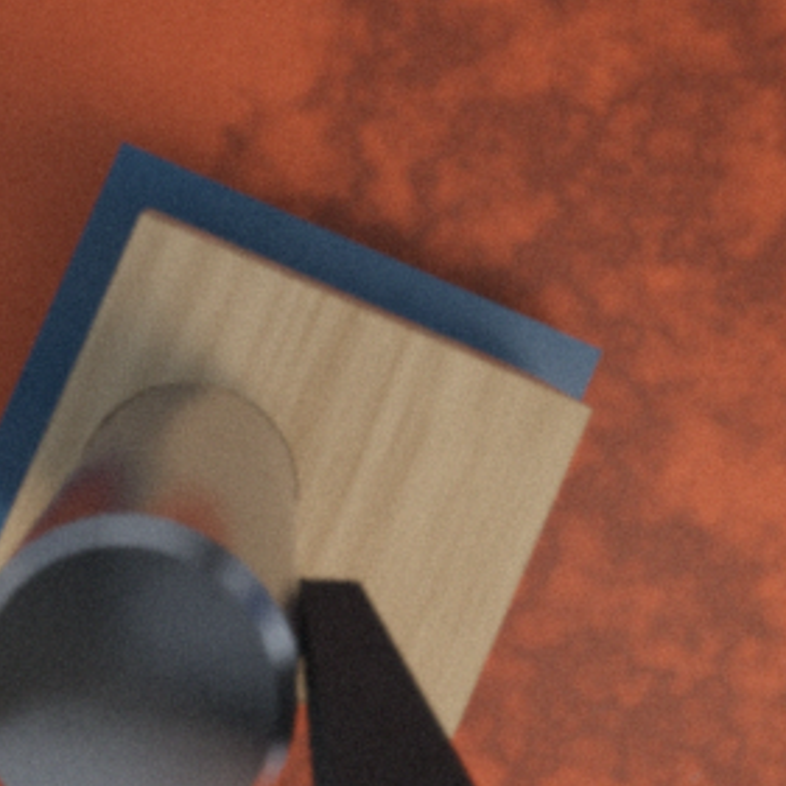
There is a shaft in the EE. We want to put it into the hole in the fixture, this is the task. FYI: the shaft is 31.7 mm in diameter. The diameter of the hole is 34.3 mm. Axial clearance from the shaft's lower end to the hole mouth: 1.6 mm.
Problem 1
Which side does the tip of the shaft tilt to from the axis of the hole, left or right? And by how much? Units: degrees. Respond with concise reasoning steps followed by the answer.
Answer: Tip at [190, 484]
50 mm back along its center line: [137, 656]
If it were straight, that would be at [190, 655]
The difference has a component of 53.2 px left
At about 10.26 px/mm, that's 53.2 / 10.26 = 5.2 mm
Its rear end leans asin(5.2 / 50) = 6° that way, so its tip points right
=> right, 6°
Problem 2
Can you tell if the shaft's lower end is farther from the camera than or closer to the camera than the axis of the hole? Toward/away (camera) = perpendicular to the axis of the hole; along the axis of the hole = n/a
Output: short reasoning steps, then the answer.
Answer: Tip at [190, 484], hole at [186, 493]
Gap along the axis ≈ 1.6 mm
Pushed straight in, it lands at [190, 481]
Its miss has a component of 12.5 px closer to the camera
Scale that way ≈ 6.55 px/mm
Offset = 12.5 / 6.55 = 1.9 mm
=> closer
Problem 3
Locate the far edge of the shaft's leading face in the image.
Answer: [189, 576]
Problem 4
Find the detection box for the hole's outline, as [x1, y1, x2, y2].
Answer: [74, 382, 297, 605]
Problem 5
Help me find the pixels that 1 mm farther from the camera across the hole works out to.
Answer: 6.6
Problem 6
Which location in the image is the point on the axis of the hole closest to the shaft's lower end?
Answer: [186, 497]
